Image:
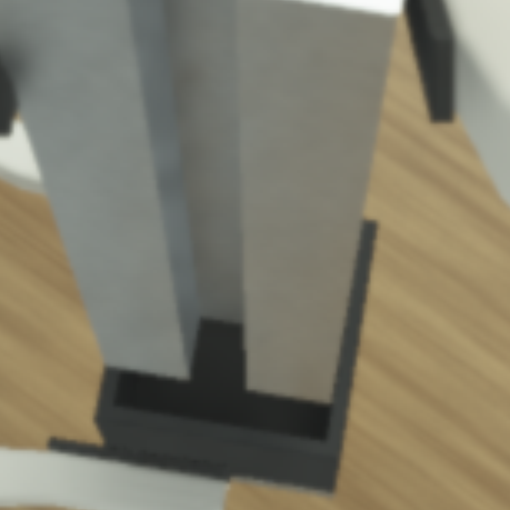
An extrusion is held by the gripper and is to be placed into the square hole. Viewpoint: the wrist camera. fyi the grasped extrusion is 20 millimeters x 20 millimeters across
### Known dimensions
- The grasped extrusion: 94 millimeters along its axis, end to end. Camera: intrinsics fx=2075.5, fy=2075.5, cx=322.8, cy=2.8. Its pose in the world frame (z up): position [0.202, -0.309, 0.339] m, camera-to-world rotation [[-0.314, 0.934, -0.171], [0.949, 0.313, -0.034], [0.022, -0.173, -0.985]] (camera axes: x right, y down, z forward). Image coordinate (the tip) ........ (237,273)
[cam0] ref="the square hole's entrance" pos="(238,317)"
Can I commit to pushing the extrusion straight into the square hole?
Yes. It's lined up and straight, so guide it straight in.

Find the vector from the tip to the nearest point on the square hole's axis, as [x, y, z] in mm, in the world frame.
[-0.2, -0.3, -0.1]

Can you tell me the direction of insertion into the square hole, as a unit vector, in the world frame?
[0.19, 0.06, -0.98]

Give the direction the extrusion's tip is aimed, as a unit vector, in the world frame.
[0.19, 0.06, -0.98]

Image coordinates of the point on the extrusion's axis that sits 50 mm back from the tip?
(230,90)

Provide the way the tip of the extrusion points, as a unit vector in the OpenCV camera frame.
[-0.03, 0.36, 0.93]

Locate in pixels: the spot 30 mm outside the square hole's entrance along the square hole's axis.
(233,239)

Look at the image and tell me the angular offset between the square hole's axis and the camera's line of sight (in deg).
13°

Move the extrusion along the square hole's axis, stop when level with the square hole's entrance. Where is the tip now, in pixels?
(240,321)
